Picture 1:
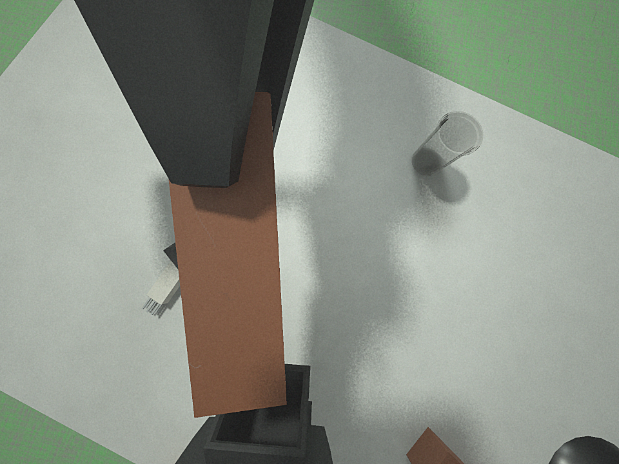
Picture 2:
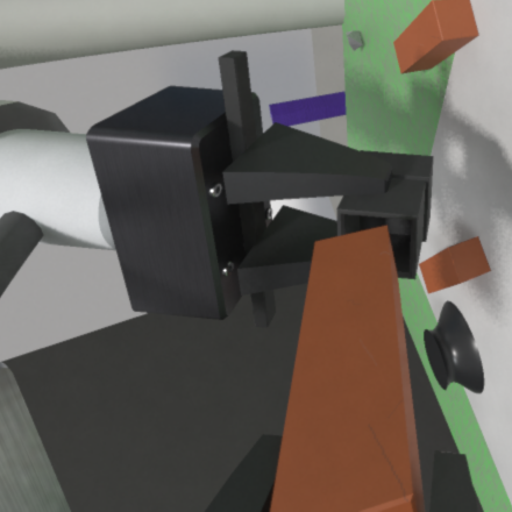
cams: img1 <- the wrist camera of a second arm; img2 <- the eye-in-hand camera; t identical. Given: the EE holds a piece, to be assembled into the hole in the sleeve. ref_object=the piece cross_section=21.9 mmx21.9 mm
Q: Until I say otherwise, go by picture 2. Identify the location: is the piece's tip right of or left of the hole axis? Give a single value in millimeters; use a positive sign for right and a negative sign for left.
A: -4.2
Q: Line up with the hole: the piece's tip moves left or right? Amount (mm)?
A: 4.2 mm right
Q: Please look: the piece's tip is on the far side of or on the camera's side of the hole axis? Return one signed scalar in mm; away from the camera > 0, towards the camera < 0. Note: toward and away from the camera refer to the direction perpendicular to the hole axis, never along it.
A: -3.3
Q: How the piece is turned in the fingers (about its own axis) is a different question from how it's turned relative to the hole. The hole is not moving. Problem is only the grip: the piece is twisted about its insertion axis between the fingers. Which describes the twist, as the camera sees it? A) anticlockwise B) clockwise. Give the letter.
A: A
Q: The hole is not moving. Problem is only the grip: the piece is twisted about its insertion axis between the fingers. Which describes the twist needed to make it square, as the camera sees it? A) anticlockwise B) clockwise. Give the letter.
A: B
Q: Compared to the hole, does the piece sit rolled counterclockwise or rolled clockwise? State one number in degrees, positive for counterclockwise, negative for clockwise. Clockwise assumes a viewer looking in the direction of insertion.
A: +11
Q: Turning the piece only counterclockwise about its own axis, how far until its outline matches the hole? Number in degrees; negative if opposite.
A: -11
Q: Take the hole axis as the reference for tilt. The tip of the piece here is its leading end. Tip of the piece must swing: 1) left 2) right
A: 2
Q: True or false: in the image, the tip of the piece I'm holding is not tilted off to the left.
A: False
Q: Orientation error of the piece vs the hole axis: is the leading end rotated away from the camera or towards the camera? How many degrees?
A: 9° away
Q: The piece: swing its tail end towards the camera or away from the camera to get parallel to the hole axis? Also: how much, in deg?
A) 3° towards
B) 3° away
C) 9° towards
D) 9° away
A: D
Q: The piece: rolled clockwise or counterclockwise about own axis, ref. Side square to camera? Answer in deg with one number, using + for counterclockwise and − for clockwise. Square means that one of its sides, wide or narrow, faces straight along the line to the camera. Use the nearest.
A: +11
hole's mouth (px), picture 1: (265, 399)
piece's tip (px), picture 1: (247, 380)
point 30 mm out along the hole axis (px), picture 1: (262, 326)
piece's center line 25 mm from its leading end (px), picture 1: (240, 297)
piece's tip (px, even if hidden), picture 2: (358, 261)
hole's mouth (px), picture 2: (377, 246)
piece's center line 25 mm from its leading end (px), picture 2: (357, 323)
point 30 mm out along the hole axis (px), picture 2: (354, 318)
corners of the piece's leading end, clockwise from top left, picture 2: (317, 241), (385, 226), (396, 280), (332, 296)
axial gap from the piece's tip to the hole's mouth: 12.6 mm
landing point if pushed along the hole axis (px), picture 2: (367, 235)
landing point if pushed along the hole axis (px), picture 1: (249, 408)
